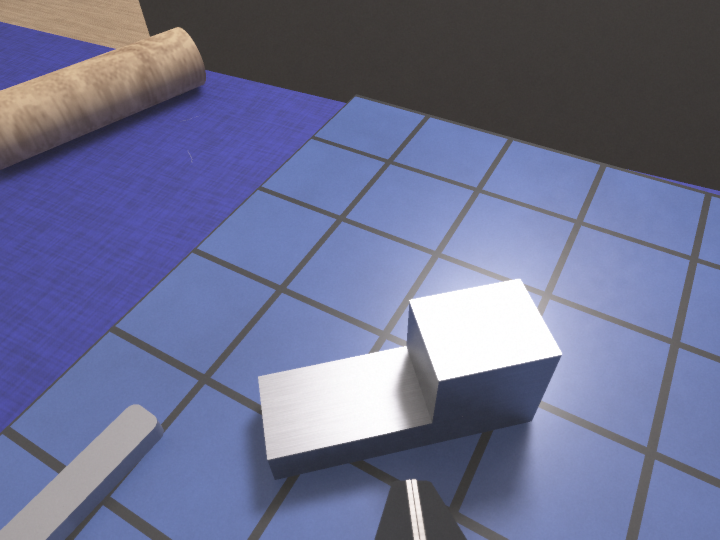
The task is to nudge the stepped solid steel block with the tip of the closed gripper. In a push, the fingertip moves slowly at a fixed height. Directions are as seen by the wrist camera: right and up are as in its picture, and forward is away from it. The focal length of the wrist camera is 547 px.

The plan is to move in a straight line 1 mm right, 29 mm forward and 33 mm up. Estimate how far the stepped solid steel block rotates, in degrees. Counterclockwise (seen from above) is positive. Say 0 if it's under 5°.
0

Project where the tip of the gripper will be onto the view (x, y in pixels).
(405, 349)
